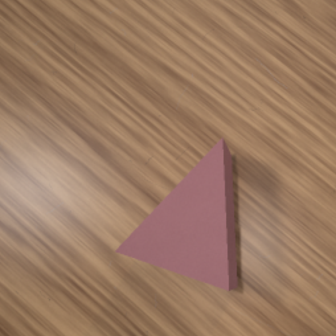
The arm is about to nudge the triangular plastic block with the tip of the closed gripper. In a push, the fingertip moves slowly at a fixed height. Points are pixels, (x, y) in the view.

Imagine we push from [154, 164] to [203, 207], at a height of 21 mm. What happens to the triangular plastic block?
It slides, and turns clockwise by about 35° (seen from above).
